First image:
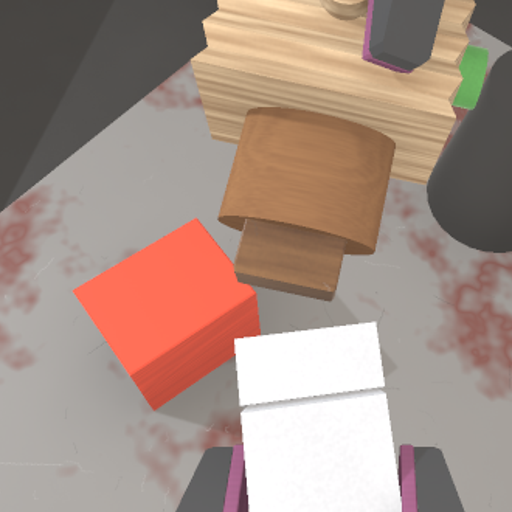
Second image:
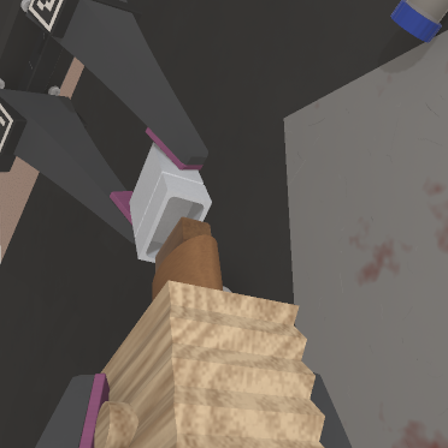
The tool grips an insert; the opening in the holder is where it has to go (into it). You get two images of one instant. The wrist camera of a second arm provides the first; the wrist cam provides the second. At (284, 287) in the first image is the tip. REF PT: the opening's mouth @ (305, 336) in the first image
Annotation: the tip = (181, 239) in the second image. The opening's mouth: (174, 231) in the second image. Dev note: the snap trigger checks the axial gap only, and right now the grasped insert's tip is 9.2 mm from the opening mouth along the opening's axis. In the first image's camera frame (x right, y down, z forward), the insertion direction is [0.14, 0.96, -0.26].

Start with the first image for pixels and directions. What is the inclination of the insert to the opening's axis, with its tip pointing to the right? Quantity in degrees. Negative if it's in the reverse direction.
-19

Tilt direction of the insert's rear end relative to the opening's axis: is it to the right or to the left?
Right

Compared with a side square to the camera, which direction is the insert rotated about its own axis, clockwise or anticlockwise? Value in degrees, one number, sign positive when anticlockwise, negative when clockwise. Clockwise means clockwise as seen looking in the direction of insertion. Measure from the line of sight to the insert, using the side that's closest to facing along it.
-4

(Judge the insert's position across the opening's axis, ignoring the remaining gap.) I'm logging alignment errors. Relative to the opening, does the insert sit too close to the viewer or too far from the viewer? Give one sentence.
It sits too close to the viewer.

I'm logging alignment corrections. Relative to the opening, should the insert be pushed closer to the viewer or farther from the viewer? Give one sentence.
It should be pushed farther from the viewer.

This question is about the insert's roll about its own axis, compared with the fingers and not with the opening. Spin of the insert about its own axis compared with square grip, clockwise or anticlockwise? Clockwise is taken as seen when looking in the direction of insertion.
Clockwise

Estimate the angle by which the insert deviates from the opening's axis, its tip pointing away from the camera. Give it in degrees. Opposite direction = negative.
-2

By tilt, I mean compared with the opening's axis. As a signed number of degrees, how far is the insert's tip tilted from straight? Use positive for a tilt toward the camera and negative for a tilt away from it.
+2°

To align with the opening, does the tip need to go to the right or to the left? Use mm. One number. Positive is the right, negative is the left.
2.8

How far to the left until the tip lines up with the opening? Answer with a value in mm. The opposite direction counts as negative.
-2.8
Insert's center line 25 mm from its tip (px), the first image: (313, 163)
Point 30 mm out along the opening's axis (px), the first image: (287, 180)
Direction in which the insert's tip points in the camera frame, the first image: [-0.19, 0.93, -0.31]
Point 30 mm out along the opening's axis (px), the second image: (193, 295)
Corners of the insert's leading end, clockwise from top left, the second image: (181, 216), (208, 223), (181, 260), (155, 255)
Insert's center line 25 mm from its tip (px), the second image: (187, 319)
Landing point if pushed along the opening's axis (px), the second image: (176, 222)
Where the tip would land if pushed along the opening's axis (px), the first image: (289, 337)
